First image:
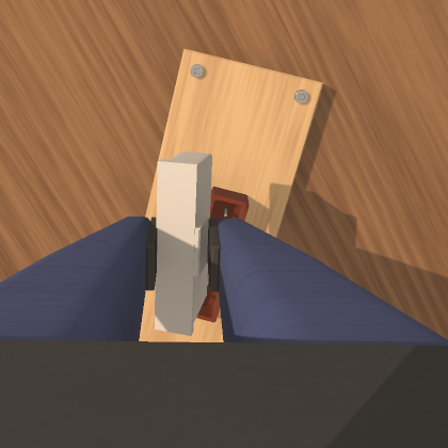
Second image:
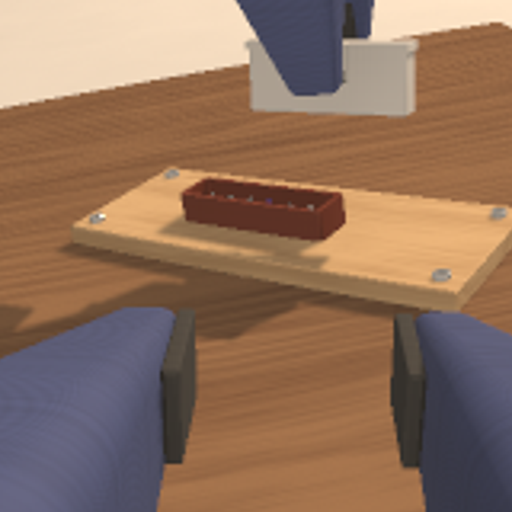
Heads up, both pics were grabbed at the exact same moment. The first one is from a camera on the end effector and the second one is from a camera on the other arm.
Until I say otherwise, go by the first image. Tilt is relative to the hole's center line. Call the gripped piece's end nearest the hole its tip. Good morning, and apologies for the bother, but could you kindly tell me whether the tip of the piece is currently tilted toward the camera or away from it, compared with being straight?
Away
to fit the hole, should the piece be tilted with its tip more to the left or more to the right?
left
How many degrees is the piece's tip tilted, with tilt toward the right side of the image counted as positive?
11°
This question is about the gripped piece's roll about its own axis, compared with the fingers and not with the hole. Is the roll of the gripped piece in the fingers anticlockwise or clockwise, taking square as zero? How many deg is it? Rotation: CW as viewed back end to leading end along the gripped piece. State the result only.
clockwise, 1°
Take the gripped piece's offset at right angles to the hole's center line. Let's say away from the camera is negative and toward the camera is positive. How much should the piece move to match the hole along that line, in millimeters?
-20 mm
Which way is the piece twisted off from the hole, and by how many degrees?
Counterclockwise, 12°
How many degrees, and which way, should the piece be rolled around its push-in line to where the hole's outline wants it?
12° clockwise.
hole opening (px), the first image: (213, 260)
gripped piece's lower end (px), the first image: (193, 225)
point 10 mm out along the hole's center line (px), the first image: (212, 276)
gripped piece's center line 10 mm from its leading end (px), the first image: (183, 239)
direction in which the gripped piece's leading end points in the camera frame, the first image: [0.26, -0.15, 0.95]
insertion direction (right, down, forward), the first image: [0.08, -0.21, 0.98]
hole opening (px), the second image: (258, 193)
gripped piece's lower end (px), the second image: (331, 111)
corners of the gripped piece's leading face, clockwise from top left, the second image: (250, 110), (263, 105), (415, 111), (405, 116)
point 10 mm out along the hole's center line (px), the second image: (252, 156)
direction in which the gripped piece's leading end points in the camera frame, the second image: [0.02, 0.99, 0.17]
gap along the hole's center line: 20 mm
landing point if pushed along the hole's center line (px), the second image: (341, 186)
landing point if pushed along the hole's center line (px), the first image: (198, 199)
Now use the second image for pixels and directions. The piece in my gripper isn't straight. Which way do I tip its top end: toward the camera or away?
Toward the camera.
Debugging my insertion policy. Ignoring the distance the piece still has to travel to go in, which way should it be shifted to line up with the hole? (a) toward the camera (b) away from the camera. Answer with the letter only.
b
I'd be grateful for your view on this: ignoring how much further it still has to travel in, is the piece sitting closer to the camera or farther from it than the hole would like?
closer
